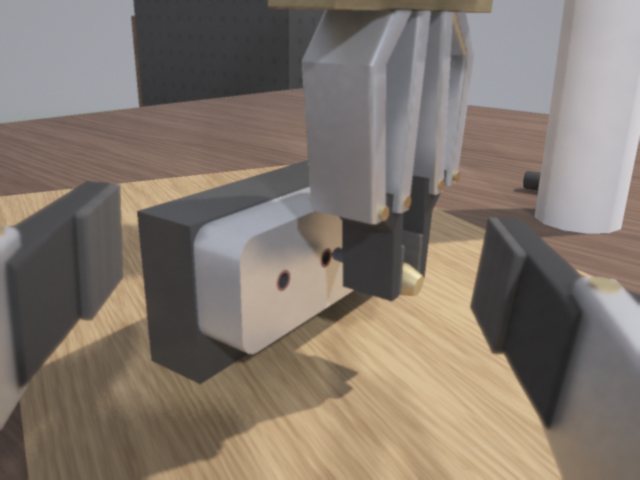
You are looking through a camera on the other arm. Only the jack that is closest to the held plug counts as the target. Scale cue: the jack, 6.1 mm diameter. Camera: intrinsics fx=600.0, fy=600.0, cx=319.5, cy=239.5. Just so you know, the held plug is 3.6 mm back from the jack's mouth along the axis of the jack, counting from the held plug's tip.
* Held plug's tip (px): (334, 252)
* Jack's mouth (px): (326, 257)
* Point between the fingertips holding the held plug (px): (384, 281)
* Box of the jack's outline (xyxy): [321, 250, 330, 265]
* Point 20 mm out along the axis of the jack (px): (368, 269)
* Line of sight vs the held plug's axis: 62 degrees
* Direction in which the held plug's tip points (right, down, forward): [-0.81, -0.32, 0.49]
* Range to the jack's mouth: 24.5 cm
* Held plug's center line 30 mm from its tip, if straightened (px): (400, 270)

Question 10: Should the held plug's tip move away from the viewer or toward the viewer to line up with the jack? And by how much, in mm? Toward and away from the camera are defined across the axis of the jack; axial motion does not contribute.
Away, 0.6 mm

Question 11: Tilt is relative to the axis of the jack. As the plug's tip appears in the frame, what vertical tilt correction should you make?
Tip tilted down

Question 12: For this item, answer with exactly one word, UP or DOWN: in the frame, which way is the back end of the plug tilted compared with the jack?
DOWN

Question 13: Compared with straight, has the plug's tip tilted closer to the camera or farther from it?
Closer to the camera.
